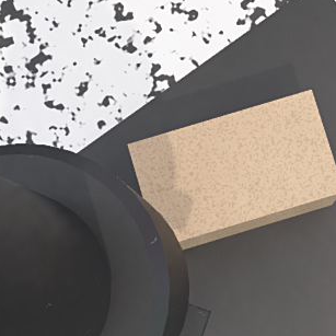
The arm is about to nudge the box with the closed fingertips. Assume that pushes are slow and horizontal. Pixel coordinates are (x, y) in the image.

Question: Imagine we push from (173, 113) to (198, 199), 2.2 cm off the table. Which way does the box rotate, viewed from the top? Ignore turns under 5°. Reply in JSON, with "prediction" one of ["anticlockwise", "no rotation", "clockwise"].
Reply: {"prediction": "anticlockwise"}
